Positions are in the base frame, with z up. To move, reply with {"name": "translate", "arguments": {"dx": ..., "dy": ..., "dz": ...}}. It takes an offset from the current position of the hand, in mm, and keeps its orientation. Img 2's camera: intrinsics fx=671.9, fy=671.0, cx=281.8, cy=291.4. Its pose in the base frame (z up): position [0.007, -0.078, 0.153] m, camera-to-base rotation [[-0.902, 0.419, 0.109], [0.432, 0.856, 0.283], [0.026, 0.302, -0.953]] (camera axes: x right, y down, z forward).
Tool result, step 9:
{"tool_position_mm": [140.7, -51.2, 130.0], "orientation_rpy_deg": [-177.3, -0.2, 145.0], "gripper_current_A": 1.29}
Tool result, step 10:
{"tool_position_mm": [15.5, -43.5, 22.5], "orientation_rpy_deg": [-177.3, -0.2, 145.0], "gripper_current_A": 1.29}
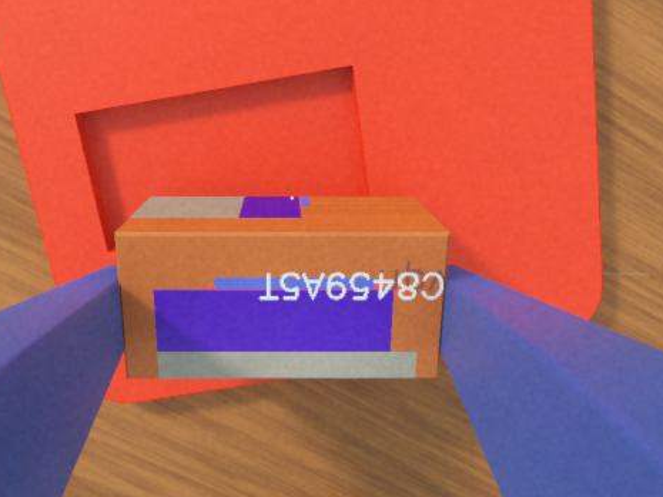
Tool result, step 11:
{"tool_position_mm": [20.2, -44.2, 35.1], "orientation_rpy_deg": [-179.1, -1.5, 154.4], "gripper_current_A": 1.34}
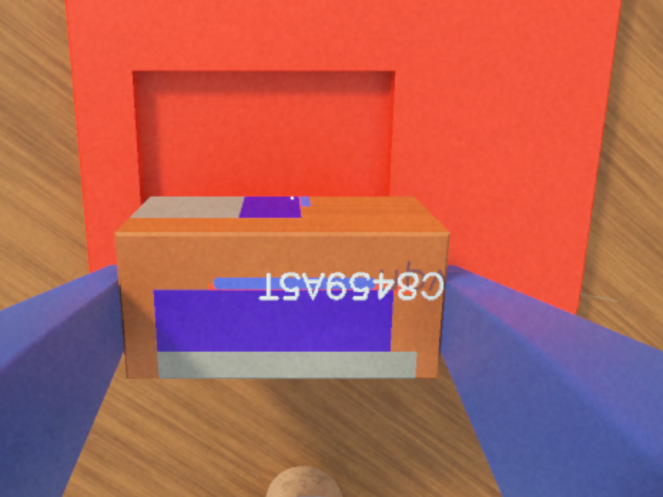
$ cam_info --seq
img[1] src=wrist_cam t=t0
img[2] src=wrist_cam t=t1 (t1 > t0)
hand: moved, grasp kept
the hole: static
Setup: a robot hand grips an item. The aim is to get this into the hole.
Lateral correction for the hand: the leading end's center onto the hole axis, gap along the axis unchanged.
{"name": "translate", "arguments": {"dx": -6.4, "dy": -21.1, "dz": 0.0}}
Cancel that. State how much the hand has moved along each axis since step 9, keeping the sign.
[-120.5, 7.0, -94.9]
